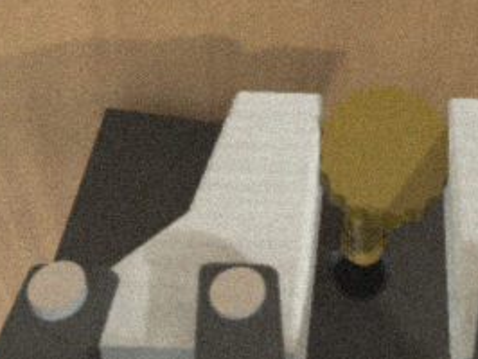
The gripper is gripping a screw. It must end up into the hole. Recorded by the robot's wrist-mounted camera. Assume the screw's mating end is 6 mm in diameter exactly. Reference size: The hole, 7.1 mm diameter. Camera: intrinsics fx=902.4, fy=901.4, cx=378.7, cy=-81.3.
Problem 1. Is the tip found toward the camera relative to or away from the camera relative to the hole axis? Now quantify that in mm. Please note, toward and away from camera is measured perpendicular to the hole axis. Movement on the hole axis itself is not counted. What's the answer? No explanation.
2.5 mm away
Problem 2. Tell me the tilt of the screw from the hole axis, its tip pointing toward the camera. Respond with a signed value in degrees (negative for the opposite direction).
-7
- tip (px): [362, 242]
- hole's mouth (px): [359, 268]
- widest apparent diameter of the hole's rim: 53 px
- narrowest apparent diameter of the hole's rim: 51 px
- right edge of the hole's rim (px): [385, 275]
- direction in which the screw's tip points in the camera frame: [-0.09, 0.58, 0.81]
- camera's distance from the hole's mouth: 13.1 cm
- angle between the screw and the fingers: 68 degrees
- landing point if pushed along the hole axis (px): [360, 250]
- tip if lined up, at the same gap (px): [361, 261]
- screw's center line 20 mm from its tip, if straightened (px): [377, 173]
